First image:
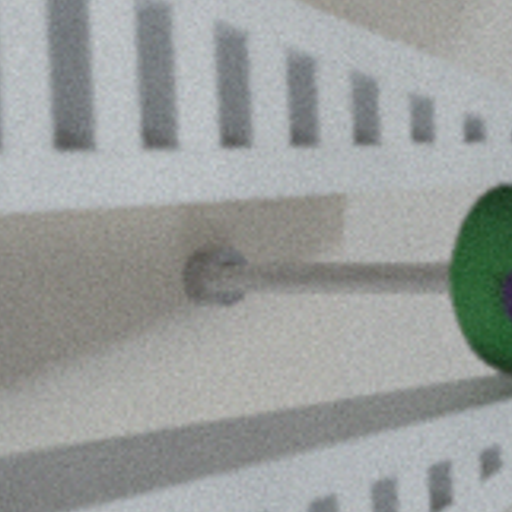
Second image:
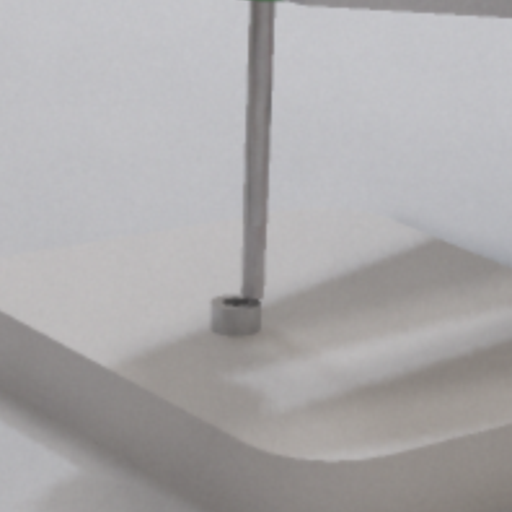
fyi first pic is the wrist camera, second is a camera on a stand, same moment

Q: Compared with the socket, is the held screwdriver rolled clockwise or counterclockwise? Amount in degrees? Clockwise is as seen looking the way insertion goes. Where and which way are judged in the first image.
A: Hard to tell from this view: probably between 7° clockwise and 22° counterclockwise. A closer look or another angle would help.
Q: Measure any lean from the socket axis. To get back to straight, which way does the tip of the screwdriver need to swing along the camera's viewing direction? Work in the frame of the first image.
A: Toward the camera
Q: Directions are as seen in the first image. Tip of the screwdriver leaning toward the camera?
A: No
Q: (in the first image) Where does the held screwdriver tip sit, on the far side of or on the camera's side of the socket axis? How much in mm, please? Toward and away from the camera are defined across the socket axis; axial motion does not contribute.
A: 2.7 mm to the camera's side
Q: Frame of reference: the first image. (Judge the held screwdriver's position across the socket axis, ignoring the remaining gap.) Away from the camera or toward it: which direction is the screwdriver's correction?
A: Away from the camera.
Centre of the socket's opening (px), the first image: (228, 277)
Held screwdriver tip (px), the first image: (211, 278)
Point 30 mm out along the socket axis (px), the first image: (440, 275)
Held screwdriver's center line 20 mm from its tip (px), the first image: (343, 277)
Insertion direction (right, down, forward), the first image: [-0.84, 0.03, 0.54]
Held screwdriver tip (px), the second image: (252, 296)
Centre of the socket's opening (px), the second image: (235, 302)
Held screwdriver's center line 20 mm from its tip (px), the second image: (257, 147)
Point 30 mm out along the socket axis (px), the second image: (235, 75)
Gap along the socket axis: 0.2 mm
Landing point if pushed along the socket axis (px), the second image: (252, 298)
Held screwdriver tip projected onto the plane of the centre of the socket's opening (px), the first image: (209, 278)
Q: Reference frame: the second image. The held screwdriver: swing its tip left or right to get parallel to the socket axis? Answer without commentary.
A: Right
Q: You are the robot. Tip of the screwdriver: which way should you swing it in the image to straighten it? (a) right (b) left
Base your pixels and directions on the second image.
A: a
